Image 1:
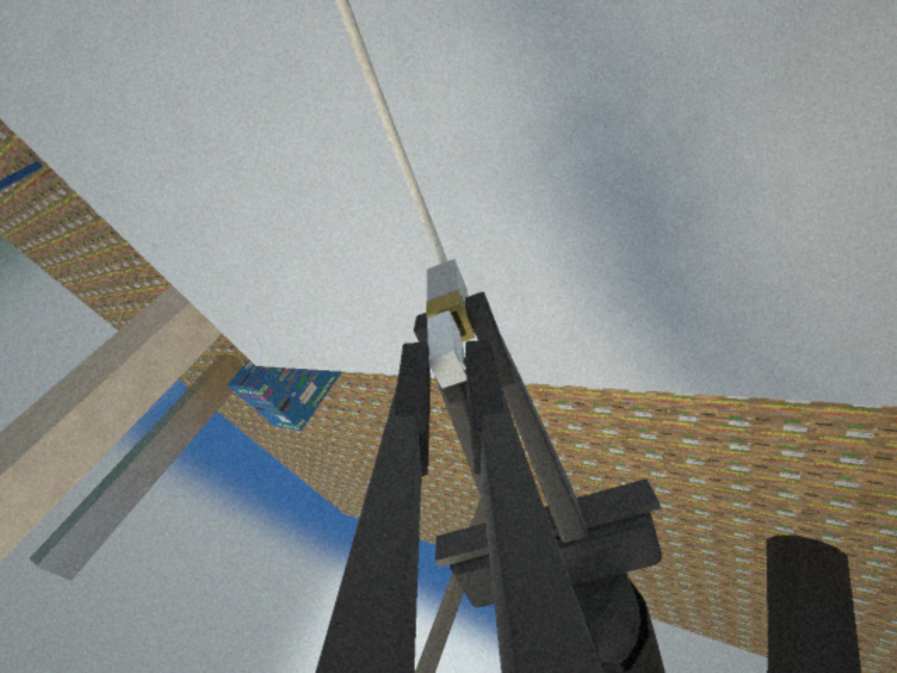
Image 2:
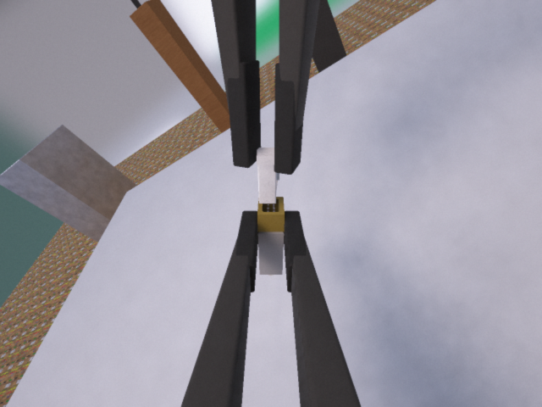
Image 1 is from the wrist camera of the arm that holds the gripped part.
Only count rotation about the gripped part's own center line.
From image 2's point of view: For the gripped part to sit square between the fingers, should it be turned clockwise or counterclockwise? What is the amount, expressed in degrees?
clockwise, 20.6°

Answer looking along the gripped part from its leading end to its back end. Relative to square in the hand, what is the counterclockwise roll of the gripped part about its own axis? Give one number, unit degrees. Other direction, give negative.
-20.6

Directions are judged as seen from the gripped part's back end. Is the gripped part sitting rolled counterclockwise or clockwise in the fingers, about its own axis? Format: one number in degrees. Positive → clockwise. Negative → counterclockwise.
-20.6
